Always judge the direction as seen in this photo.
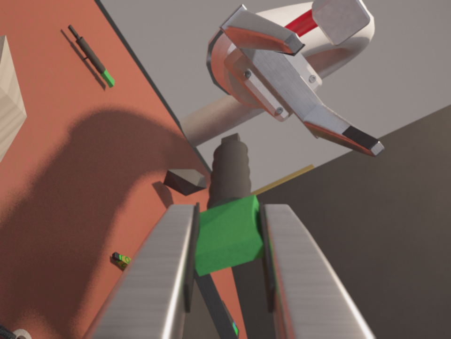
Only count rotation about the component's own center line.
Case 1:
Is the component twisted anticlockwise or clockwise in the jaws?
Anticlockwise
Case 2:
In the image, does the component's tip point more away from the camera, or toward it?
Away
